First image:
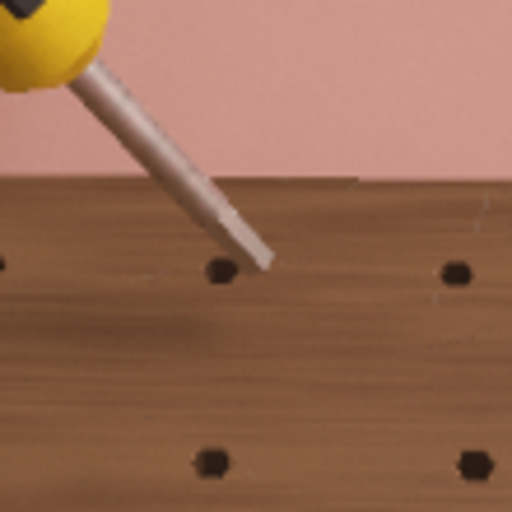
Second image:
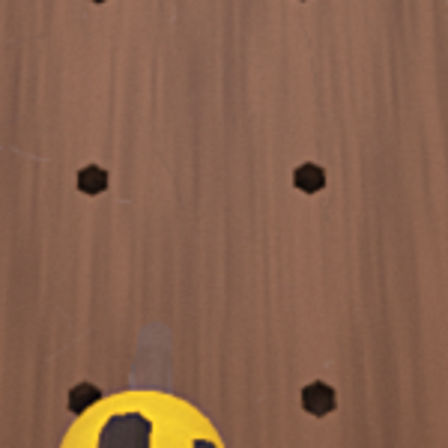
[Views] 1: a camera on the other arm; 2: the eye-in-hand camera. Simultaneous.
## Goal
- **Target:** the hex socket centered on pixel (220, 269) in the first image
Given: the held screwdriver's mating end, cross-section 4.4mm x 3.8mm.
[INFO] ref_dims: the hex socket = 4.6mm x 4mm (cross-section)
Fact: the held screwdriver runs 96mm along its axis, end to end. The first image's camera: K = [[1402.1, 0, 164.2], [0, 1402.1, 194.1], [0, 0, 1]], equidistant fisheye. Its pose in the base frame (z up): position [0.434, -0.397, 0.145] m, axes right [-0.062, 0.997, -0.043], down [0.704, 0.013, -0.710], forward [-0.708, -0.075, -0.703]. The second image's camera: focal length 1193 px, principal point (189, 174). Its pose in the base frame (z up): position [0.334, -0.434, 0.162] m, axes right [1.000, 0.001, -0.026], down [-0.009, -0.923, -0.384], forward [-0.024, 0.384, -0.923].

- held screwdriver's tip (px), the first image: (258, 262)
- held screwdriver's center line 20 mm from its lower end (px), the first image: (159, 154)
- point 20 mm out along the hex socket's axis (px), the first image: (217, 152)
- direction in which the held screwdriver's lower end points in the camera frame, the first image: [0.56, 0.60, 0.58]
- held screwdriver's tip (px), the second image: (155, 337)
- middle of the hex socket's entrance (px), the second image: (84, 400)
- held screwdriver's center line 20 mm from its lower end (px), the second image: (149, 396)
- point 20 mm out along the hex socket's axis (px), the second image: (64, 361)
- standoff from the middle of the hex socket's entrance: 11.5 mm
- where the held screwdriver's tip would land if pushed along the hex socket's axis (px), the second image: (160, 361)
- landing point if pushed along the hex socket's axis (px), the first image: (258, 327)
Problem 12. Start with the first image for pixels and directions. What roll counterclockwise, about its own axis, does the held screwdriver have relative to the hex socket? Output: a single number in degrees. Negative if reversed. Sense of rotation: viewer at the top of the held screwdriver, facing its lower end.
0
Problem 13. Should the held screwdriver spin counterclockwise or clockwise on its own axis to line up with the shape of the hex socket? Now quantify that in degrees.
0°
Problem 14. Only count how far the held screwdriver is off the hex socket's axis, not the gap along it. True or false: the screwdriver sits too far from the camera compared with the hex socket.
False
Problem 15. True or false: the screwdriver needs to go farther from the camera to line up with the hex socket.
True
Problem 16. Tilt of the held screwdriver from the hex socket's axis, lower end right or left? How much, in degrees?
32° right
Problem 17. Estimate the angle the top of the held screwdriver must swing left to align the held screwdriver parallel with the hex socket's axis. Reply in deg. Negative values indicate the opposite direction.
-32
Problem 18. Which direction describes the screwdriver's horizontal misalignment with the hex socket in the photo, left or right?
Right
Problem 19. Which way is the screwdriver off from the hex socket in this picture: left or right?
right
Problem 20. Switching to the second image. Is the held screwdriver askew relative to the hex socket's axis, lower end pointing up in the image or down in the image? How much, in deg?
32° up
